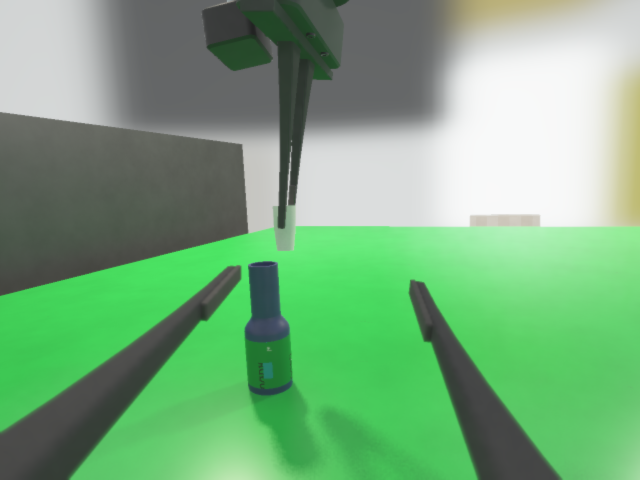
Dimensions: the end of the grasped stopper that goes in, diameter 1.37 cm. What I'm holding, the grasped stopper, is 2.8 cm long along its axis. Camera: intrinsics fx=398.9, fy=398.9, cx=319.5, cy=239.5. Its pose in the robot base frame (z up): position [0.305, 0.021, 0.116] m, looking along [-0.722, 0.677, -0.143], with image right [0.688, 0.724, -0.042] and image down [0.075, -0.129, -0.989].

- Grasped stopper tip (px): (285, 250)
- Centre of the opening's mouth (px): (263, 264)
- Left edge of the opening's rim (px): (250, 264)
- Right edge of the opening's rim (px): (275, 263)
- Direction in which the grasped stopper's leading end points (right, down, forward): [0.02, 1.00, 0.06]
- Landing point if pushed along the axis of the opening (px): (285, 253)
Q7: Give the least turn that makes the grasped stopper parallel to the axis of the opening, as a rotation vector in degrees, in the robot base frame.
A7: [4, 3, 0]
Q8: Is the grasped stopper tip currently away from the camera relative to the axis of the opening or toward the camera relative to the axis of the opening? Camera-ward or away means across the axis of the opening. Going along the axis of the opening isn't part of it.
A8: Away
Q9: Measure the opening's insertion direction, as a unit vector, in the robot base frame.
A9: [0.00, 0.00, -1.00]
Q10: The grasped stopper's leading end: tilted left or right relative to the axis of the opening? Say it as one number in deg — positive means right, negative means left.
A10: -2
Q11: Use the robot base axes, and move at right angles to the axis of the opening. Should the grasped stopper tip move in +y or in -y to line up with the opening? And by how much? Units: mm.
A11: -y, 27.6 mm
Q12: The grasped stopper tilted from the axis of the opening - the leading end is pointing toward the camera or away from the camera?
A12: Toward
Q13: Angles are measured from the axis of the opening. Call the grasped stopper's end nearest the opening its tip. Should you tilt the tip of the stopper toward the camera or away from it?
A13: away
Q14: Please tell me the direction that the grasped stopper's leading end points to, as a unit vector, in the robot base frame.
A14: [0.05, -0.07, -1.00]
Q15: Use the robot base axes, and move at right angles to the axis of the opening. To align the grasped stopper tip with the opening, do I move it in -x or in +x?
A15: +x
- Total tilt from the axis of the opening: 5°
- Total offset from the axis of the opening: 31.0 mm
